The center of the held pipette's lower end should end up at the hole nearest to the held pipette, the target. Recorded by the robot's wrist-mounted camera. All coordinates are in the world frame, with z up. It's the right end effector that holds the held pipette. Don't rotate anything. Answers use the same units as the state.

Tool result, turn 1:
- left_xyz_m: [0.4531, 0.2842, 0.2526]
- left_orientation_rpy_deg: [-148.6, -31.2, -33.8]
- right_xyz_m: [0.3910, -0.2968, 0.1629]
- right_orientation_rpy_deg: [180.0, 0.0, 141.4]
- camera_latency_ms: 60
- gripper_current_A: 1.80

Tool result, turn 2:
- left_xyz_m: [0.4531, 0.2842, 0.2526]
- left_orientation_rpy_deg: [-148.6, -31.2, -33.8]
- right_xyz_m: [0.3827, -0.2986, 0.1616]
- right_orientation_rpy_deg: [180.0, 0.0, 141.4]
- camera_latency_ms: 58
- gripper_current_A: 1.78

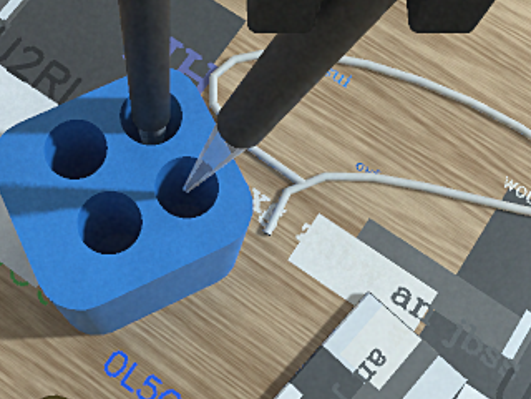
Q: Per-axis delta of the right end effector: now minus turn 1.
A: [-0.0083, -0.0018, -0.0013]

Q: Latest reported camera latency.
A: 58 ms

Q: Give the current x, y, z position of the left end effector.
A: [0.4531, 0.2842, 0.2526]

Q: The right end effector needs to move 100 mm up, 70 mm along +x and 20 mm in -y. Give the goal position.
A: [0.4527, -0.3186, 0.2616]
